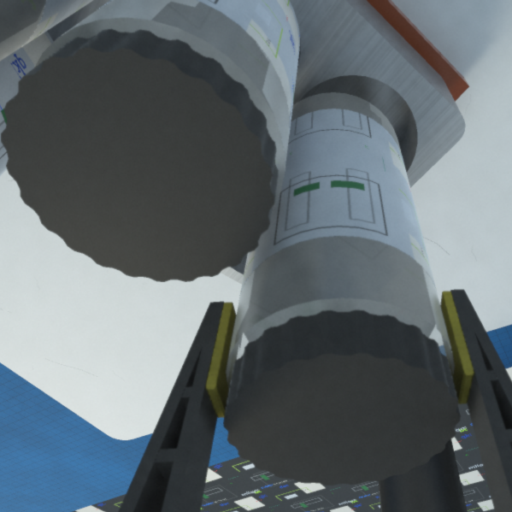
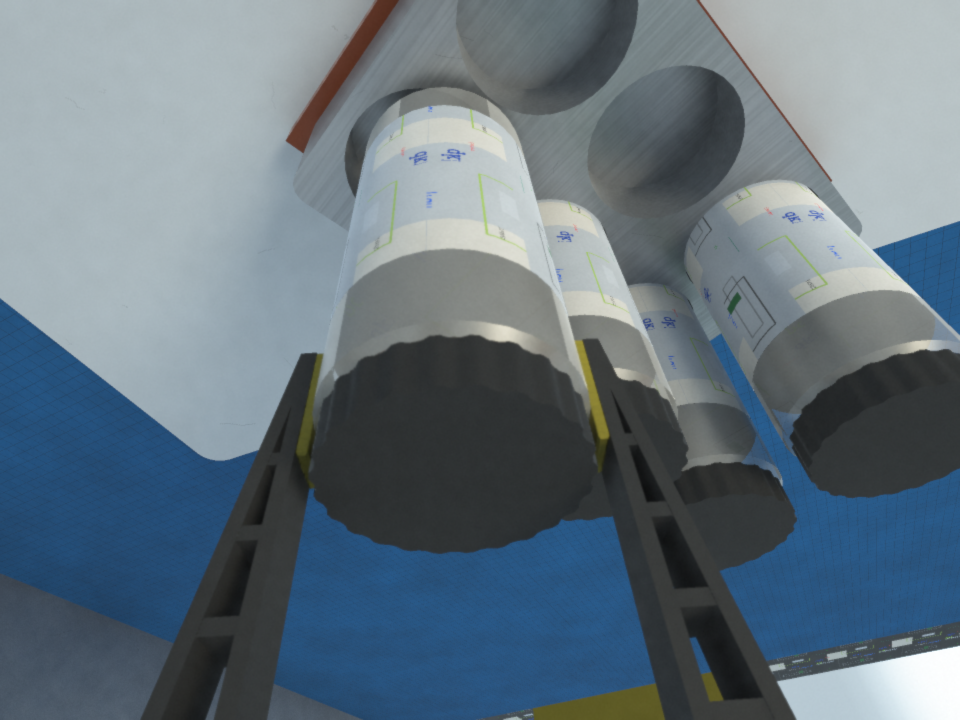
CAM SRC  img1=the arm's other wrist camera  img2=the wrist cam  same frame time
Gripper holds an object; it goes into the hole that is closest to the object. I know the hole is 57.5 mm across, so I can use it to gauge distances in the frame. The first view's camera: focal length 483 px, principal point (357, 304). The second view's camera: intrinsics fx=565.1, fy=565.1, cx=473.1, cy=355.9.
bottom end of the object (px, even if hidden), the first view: (334, 157)
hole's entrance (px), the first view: (351, 144)
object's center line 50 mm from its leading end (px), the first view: (336, 223)
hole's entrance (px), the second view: (423, 169)
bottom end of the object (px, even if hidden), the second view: (444, 167)
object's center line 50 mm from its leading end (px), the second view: (447, 242)
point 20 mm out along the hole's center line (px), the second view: (422, 195)
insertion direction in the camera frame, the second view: [-0.05, -0.68, 0.73]
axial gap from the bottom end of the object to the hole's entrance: 5.7 mm
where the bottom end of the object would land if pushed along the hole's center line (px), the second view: (444, 160)
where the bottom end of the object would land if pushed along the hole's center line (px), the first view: (333, 151)
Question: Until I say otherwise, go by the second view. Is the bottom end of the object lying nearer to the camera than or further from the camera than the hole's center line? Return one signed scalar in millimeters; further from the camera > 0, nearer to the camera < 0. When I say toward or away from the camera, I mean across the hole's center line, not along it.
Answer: -3.6
